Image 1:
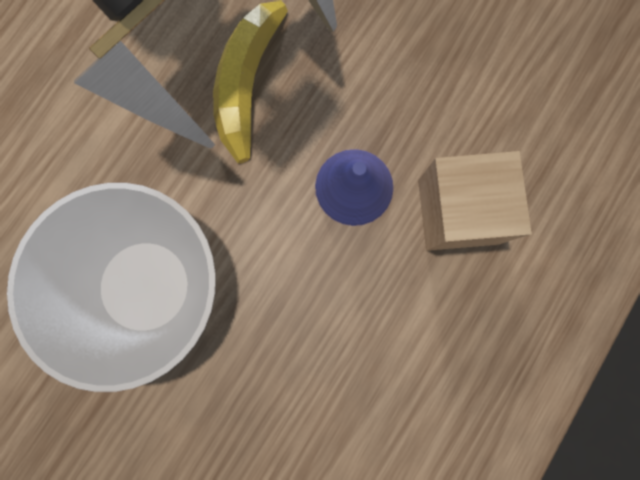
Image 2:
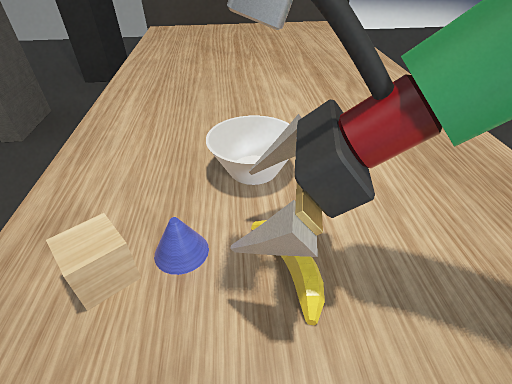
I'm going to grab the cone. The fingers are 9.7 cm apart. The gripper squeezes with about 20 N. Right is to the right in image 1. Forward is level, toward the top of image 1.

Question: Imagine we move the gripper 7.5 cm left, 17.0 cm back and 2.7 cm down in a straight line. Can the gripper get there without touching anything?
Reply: No.
